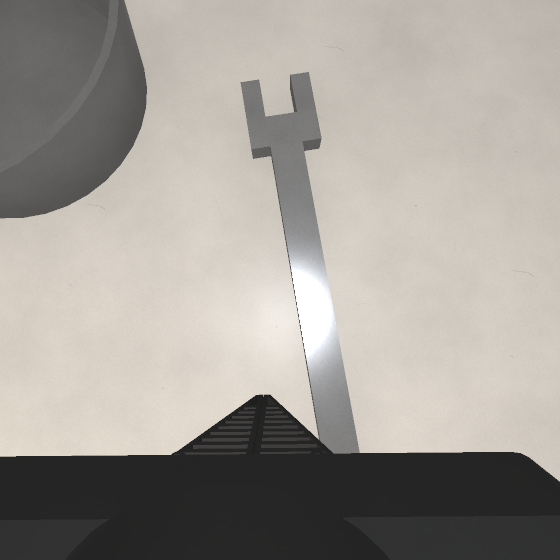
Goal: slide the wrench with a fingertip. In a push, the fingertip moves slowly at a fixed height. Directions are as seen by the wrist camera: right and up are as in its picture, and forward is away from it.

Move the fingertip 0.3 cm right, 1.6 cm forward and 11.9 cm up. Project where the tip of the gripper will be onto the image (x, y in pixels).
(270, 151)

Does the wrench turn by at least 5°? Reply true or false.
false
